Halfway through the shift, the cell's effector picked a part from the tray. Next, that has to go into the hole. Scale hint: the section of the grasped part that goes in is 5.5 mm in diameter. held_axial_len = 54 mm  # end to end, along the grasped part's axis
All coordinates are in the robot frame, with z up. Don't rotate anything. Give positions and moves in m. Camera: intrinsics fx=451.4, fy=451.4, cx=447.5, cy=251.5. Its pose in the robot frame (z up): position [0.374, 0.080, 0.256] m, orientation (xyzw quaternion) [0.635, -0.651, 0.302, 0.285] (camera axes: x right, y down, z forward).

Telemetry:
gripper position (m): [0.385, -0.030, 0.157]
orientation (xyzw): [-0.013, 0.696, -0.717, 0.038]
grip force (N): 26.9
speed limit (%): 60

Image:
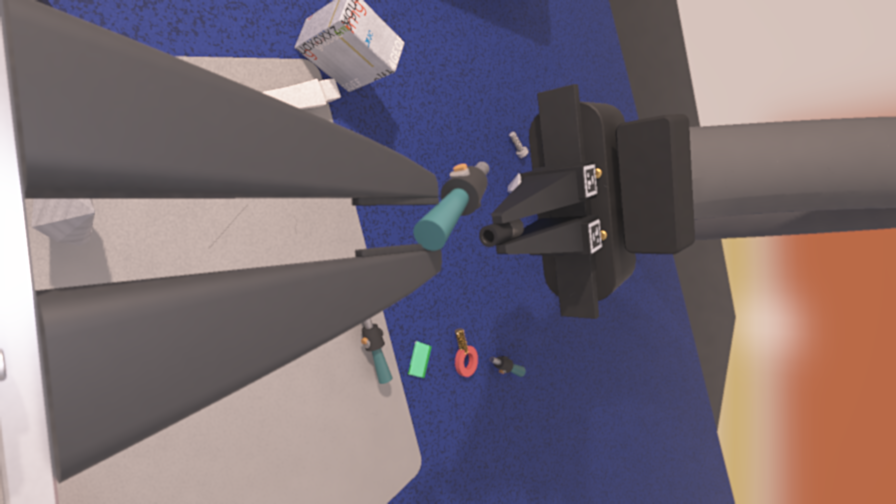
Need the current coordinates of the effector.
[0.385, -0.030, 0.157]
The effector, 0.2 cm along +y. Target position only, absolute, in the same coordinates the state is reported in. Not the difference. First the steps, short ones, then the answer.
Now at [0.385, -0.030, 0.157]
Move by [0.000, 0.002, 0.000]
x: 0.385 + 0.000 = 0.385
y: -0.030 + 0.002 = -0.028
z: 0.157 + 0.000 = 0.157
Final answer: [0.385, -0.028, 0.157]
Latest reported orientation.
[-0.013, 0.696, -0.717, 0.038]
